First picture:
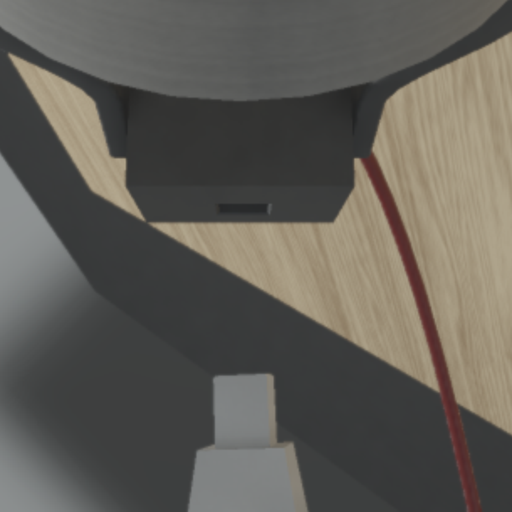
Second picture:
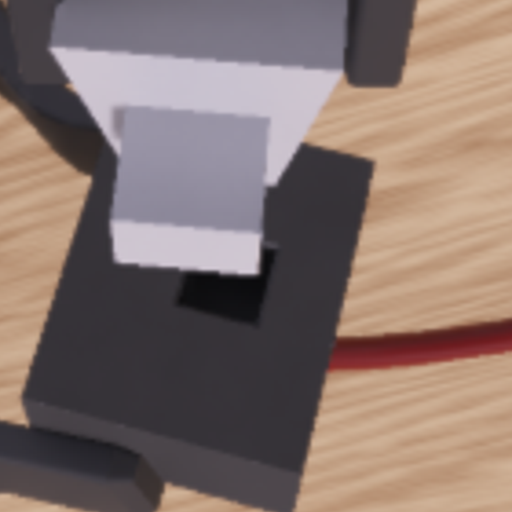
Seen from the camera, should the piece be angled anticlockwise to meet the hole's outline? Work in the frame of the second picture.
No

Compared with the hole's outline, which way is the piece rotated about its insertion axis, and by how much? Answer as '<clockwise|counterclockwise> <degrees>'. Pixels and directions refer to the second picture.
counterclockwise 10

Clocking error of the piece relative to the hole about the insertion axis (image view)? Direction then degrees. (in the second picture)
CCW 10 deg

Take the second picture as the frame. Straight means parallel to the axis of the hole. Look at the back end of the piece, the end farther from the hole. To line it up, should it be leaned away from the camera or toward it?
Toward it

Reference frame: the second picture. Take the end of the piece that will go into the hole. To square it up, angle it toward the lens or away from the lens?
Away from the lens

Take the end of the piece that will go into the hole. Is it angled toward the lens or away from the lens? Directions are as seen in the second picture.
Toward the lens

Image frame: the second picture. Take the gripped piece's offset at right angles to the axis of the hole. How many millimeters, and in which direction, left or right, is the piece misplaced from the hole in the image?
2.0 mm, left
